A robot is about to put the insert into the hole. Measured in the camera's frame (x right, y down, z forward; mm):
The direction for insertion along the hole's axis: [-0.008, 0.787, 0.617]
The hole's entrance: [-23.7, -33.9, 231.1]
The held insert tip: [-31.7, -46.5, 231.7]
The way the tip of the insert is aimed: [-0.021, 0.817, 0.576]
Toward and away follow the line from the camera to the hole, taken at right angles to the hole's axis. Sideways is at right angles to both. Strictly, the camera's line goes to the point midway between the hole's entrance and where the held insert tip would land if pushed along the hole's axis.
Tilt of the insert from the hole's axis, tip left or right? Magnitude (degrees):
1° left
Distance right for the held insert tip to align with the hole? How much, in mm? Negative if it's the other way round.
7
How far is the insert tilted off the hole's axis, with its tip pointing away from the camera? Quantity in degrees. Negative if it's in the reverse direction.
-3
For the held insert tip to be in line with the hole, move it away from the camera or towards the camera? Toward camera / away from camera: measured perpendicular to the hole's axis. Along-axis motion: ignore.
towards
